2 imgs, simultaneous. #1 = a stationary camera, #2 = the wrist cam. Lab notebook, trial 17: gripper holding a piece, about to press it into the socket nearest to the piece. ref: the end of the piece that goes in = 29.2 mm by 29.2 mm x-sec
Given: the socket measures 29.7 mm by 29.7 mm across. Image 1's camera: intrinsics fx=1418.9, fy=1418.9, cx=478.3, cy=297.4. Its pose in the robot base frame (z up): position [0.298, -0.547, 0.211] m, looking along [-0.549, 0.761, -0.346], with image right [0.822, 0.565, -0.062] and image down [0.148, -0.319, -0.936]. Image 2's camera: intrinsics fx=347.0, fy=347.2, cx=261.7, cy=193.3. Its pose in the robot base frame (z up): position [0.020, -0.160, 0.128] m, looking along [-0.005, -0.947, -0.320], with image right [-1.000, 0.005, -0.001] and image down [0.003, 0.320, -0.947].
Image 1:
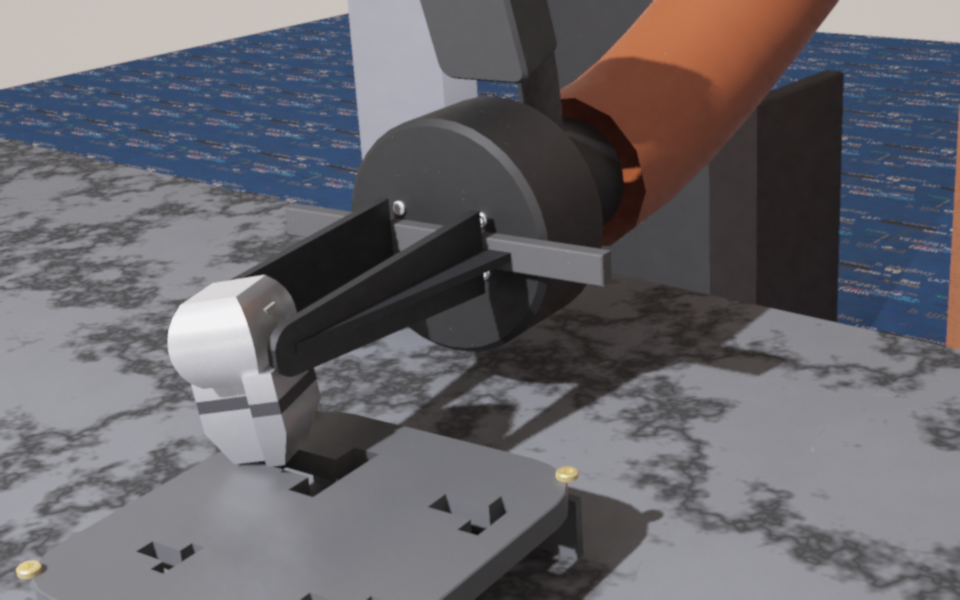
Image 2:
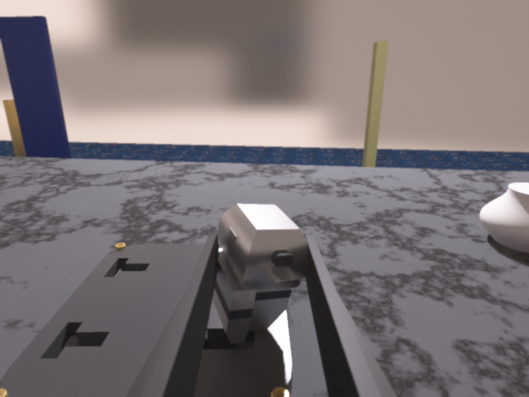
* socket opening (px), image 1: x=307, y=464
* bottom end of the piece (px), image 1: x=267, y=455
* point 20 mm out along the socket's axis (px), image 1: x=300, y=401
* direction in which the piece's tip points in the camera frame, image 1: [0.21, 0.95, 0.24]
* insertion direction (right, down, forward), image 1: [0.06, 0.94, 0.35]
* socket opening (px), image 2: x=218, y=338
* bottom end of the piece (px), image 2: x=245, y=325
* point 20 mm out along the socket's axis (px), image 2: x=216, y=297
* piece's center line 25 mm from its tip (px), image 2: x=255, y=274
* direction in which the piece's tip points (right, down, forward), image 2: [-0.18, 0.93, 0.32]
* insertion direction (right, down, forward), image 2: [0.00, 0.95, 0.32]
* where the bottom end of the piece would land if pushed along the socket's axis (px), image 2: x=245, y=329
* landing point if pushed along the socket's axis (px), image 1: x=268, y=463

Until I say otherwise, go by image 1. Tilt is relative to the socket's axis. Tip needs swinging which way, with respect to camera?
Away from the camera.

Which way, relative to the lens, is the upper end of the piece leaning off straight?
Away from the lens

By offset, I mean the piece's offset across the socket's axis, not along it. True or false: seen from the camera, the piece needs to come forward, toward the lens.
True

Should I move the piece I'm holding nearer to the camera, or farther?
I should move it nearer.

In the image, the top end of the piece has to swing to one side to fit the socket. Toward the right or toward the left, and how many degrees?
Toward the right, 7°

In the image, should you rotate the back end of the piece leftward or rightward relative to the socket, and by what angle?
Rightward, 7°

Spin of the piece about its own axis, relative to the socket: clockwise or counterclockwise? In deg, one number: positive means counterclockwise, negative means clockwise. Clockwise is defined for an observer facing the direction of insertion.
22

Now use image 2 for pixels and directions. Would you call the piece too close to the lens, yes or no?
No
